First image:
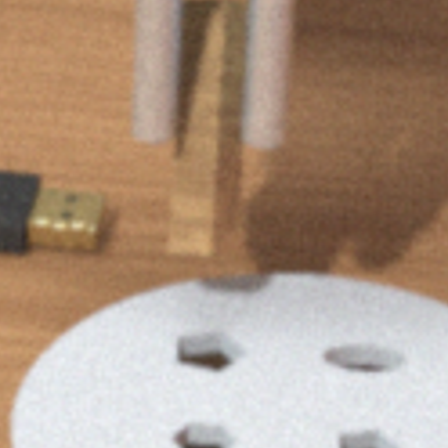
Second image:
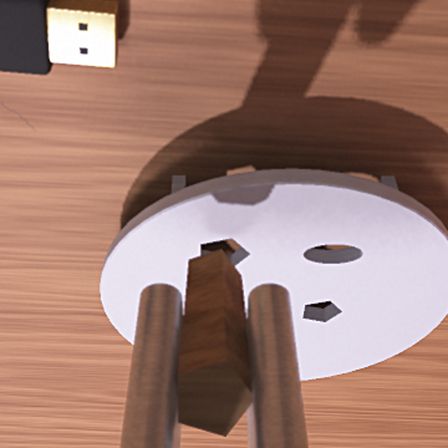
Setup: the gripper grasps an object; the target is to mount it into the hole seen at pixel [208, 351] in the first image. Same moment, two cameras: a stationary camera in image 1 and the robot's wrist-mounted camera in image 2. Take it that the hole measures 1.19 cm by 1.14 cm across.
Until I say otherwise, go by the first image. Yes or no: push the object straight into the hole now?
No. Swing the object's back end 33.0° toward the camera, pivoting on its tip. Move the object 0.0023 m right and 0.0096 m toward the camera. Then slide it straight in.

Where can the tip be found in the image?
(199, 254)

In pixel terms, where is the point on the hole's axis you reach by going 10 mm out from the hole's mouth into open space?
(211, 297)

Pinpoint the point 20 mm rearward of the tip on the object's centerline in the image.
(206, 126)

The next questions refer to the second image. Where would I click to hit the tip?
(212, 275)

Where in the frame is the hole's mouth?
(222, 254)

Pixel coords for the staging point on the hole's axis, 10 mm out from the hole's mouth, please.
(223, 294)

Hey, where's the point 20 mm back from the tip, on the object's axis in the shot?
(212, 327)

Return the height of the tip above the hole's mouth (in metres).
0.0117

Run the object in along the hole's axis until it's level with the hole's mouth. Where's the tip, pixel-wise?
(212, 227)

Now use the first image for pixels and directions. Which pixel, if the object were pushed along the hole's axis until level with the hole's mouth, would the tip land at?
(196, 317)
